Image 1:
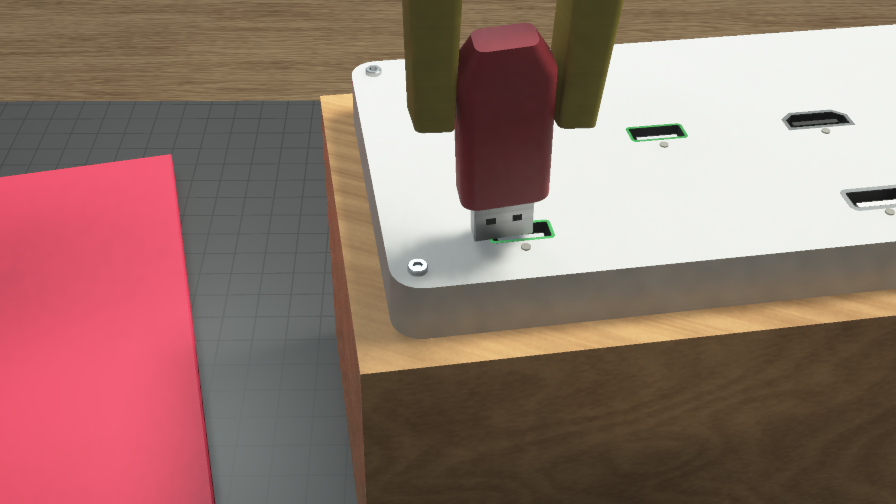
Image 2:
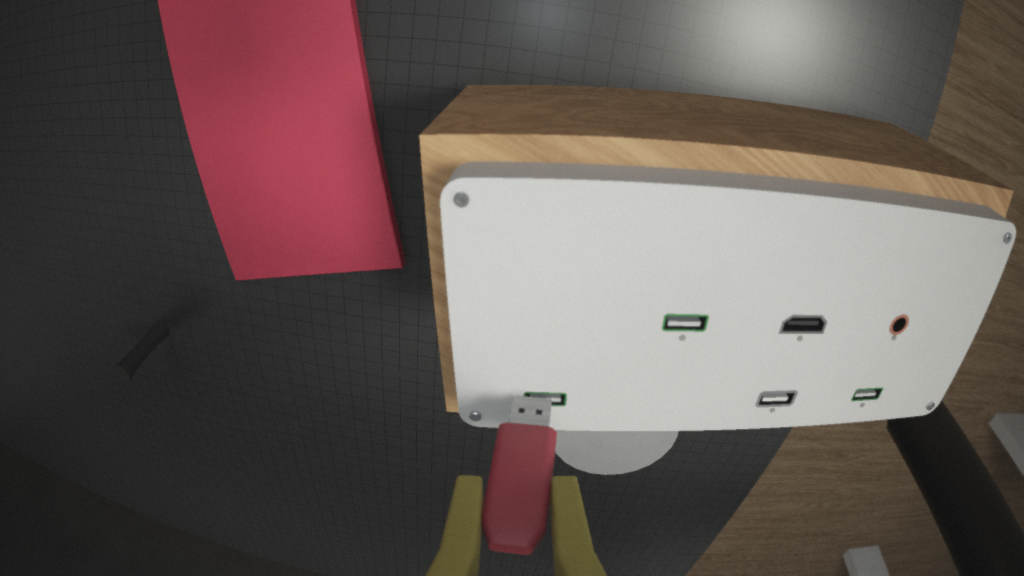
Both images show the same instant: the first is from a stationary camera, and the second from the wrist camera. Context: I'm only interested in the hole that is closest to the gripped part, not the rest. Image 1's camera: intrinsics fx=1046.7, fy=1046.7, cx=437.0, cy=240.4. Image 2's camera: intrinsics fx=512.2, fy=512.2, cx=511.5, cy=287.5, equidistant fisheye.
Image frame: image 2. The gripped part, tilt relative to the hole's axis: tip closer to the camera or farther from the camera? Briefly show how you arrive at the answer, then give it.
Tip at (532, 400)
30 mm back along its center line: (519, 485)
If it were straight, that would be at (528, 476)
The difference has a component of 10.7 px farther from the camera
At about 2.16 px/mm, that's 10.7 / 2.16 = 5.0 mm
Its rear end leans asin(5.0 / 30) = 10° that way, so its tip points closer to the camera
=> Closer
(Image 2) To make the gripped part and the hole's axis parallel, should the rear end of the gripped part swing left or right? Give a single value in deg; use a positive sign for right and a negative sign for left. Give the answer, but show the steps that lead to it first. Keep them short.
Tip at (532, 400)
30 mm back along its center line: (519, 485)
If it were straight, that would be at (528, 476)
The difference has a component of 8.4 px left
At about 3.67 px/mm, that's 8.4 / 3.67 = 2.3 mm
Its rear end leans asin(2.3 / 30) = 4° that way, so its tip points right
=> 4
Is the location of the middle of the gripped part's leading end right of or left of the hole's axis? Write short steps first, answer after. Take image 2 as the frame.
Tip at (532, 400), hole at (545, 399)
Gap along the axis ≈ 0.9 mm
Pushed straight in, it lands at (532, 398)
Its miss has a component of 12.6 px left
Scale that way ≈ 3.19 px/mm
Offset = 12.6 / 3.19 = 3.9 mm
=> Left
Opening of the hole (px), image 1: (520, 231)
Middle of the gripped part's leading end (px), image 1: (501, 229)
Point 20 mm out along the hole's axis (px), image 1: (527, 150)
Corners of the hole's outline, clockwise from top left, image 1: (488, 226), (546, 221), (552, 235), (493, 241)
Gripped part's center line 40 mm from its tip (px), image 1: (504, 79)
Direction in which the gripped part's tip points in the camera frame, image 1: [0.03, 0.64, 0.77]
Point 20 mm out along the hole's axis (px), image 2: (543, 447)
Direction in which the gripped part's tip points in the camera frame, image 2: [0.14, -0.65, 0.75]
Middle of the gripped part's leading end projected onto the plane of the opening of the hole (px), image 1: (501, 233)
